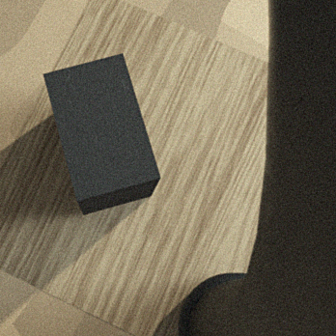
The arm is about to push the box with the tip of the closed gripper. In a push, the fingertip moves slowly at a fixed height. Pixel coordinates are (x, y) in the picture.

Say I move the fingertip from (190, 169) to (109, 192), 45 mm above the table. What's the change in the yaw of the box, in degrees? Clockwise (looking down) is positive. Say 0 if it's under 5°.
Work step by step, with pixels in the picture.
In the picture, it goes mostly left.
The center of mass is at (101, 140).
The push's line passes below the center of mass.
Pushing left, below the center of mass, turns it clockwise.
Answer: 40
